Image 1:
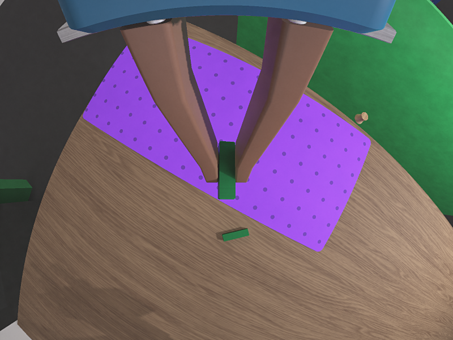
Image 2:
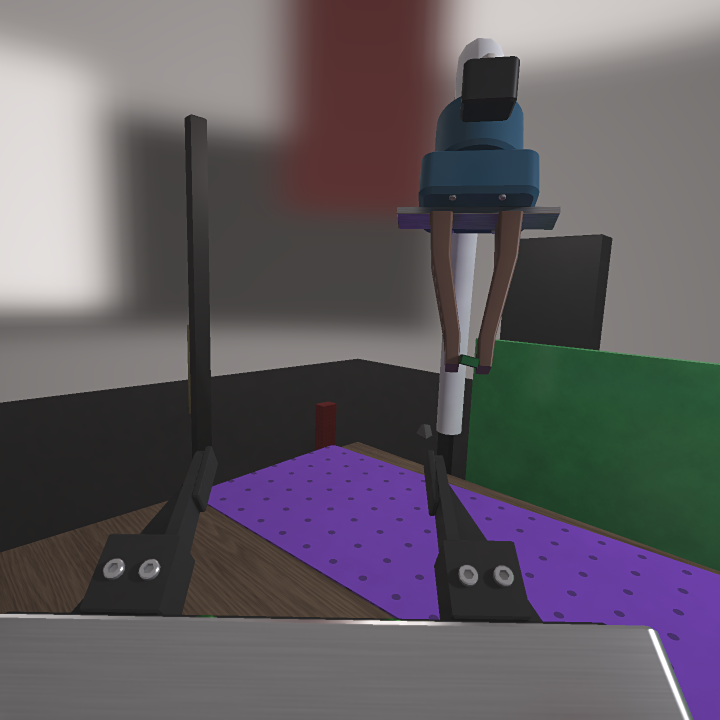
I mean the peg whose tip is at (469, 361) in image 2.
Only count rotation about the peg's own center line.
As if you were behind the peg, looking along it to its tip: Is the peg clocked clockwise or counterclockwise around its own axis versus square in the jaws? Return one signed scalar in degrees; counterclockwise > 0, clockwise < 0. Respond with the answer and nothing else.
12
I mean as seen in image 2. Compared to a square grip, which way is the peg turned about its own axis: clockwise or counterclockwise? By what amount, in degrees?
Clockwise, 12 degrees
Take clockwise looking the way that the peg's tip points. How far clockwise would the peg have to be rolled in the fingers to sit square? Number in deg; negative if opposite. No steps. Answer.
12
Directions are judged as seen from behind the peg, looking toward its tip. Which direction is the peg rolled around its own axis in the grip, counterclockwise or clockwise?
Counterclockwise
